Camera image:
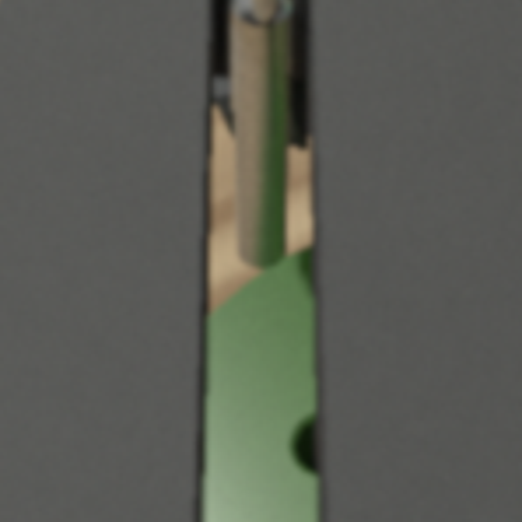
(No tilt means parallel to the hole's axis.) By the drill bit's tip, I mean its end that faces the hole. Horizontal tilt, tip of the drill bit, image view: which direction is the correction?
Right
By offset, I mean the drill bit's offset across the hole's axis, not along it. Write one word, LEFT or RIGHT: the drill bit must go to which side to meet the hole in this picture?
RIGHT
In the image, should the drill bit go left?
No
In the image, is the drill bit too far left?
Yes
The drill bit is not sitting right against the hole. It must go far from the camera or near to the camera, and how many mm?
Near to the camera, by 4 mm.
